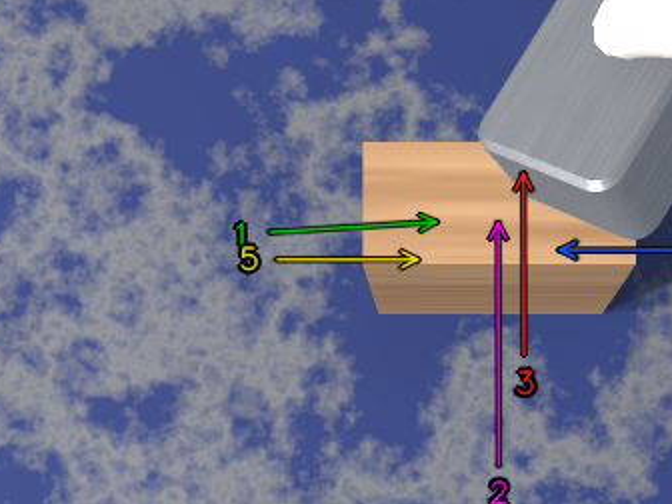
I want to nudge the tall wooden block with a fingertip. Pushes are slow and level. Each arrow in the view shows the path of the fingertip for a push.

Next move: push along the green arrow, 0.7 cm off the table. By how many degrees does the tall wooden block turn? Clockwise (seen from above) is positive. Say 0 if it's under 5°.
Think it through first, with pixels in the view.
The push goes from (269, 232) to (435, 221).
In the view, it goes mostly right.
The center of mass is at (494, 236). Projected to the push's height, it's at (490, 259).
The push's line passes above the center of mass.
Pushing right, above the center of mass, turns it clockwise.
Answer: 33
